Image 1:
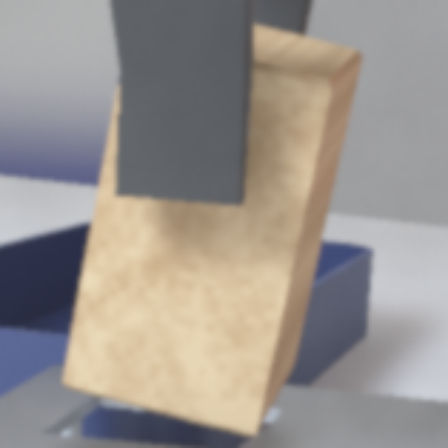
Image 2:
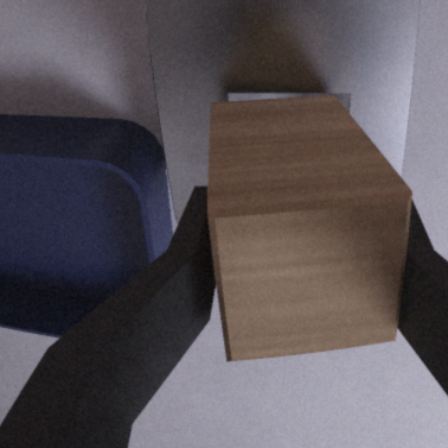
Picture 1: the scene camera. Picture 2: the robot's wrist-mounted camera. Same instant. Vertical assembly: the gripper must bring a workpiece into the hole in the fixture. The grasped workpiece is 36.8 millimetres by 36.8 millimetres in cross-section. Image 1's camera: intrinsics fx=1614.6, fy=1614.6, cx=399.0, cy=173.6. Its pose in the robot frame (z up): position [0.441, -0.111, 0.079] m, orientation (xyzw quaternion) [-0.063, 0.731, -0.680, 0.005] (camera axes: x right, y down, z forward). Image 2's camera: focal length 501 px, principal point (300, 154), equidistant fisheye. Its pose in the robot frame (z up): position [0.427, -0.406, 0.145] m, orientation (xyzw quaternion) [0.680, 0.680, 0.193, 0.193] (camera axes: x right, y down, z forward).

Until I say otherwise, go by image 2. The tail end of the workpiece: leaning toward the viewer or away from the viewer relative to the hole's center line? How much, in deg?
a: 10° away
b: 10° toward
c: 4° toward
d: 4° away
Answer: b
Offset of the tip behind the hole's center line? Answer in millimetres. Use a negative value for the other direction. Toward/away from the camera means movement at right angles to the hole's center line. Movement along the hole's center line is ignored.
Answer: -1
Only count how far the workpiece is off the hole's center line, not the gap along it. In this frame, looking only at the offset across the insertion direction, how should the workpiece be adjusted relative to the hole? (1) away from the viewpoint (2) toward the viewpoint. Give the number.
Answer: 1
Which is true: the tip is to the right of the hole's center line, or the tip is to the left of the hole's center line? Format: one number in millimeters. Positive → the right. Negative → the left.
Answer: -4
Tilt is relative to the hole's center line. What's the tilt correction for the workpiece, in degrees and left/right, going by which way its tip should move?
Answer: 8° right
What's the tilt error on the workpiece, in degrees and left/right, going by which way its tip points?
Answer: 8° left
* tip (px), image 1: (182, 380)
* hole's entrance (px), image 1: (169, 420)
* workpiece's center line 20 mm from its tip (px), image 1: (202, 284)
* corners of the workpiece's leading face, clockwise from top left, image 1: (123, 330), (285, 372), (249, 436), (69, 388)
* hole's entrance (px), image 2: (289, 146)
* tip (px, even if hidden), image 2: (274, 154)
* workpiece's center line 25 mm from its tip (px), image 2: (285, 190)
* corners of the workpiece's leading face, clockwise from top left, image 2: (215, 105), (329, 98), (328, 199), (223, 208)
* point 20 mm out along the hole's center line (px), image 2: (288, 181)
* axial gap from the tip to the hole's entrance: 7 mm
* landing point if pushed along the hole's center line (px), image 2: (275, 143)
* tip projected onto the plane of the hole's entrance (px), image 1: (180, 416)
